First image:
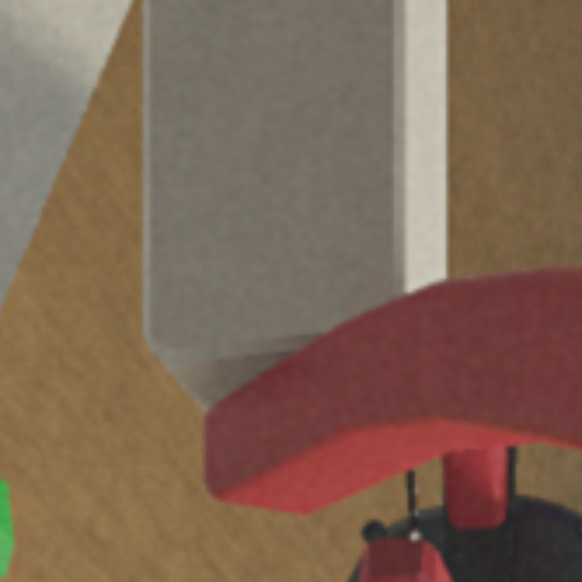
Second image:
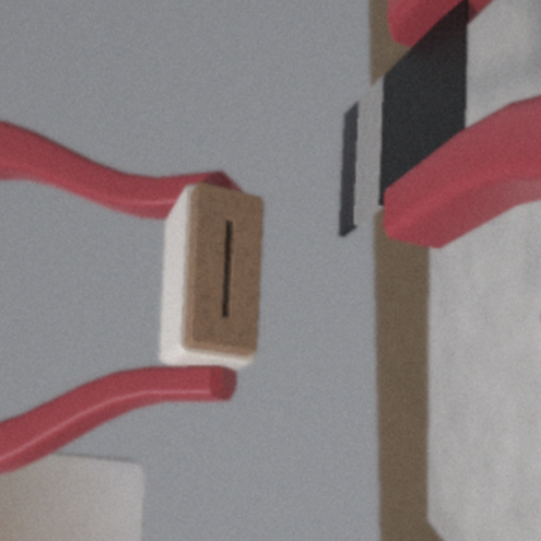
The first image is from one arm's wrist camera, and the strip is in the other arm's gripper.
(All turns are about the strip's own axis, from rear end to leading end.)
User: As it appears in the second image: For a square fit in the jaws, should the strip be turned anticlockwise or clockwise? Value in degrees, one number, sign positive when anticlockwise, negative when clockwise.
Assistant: 6
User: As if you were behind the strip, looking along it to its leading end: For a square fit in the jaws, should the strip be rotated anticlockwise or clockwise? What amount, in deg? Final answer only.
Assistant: anticlockwise, 6°
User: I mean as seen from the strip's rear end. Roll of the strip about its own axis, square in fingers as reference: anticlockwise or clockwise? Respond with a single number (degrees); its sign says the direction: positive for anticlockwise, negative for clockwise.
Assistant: -6
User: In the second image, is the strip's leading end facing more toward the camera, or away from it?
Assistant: away
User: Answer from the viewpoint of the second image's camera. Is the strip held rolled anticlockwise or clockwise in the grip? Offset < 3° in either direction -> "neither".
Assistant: clockwise
